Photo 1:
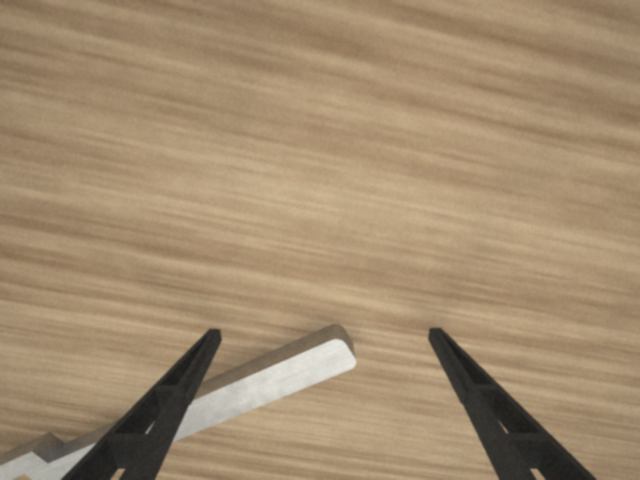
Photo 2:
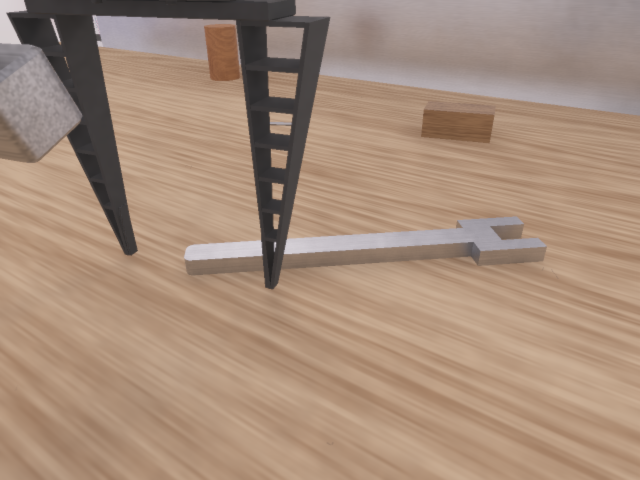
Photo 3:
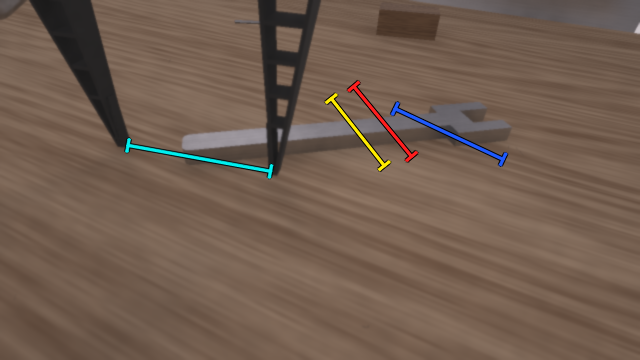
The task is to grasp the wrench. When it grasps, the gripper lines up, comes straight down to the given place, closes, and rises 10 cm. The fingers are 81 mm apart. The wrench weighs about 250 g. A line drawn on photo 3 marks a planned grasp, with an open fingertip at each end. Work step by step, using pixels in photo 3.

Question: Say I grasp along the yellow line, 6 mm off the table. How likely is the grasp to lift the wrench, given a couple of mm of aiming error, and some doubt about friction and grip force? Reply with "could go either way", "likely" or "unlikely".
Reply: Open fingertips: (331, 98) and (384, 165)
Way in: clear.
The fingers overlap it by 3 mm from their tips.
Width at the pads: 15 mm
Once gripped, the pads press on it about 5° from head-on.
Weight: about 250 g
Center of mass: (366, 132), 7 mm horizontally from the middle of where it's gripped
The pads can hold that.
Answer: likely
